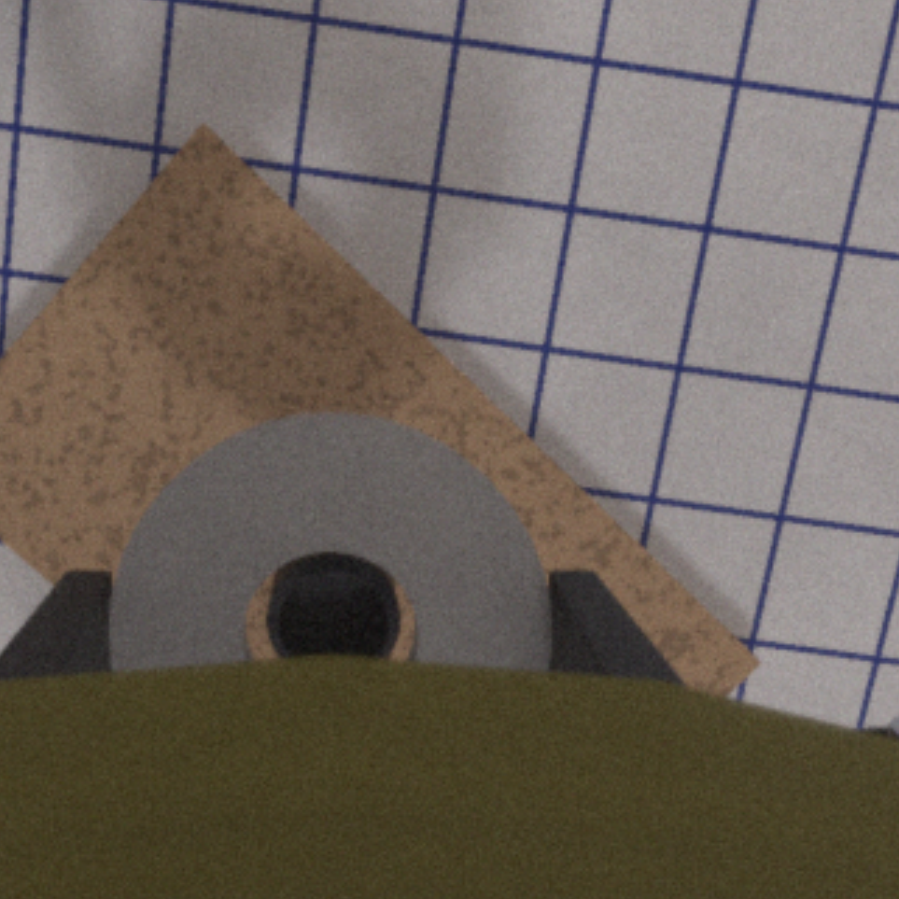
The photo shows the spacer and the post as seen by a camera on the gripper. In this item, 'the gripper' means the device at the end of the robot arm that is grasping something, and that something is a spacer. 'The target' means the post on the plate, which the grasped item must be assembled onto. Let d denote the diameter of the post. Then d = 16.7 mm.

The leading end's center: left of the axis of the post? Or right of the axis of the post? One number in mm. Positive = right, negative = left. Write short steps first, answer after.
Leading end at [330, 624], post at [333, 624]
Gap along the axis ≈ 4.4 mm
Pushed straight on, it lands at [330, 614]
Its miss has a component of 3.2 px left
Scale that way ≈ 8.17 px/mm
Offset = 3.2 / 8.17 = 0.4 mm
=> -0.4
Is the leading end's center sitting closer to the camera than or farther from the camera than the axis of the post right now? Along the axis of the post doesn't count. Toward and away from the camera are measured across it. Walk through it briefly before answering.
Leading end at [330, 624], post at [333, 624]
Gap along the axis ≈ 4.4 mm
Pushed straight on, it lands at [330, 614]
Its miss has a component of 9.4 px closer to the camera
Scale that way ≈ 7.89 px/mm
Offset = 9.4 / 7.89 = 1.2 mm
=> closer
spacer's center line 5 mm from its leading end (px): [330, 636]
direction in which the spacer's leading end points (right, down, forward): [0.00, -0.21, 0.98]
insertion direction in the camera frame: [0.00, -0.21, 0.98]
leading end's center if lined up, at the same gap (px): [333, 634]
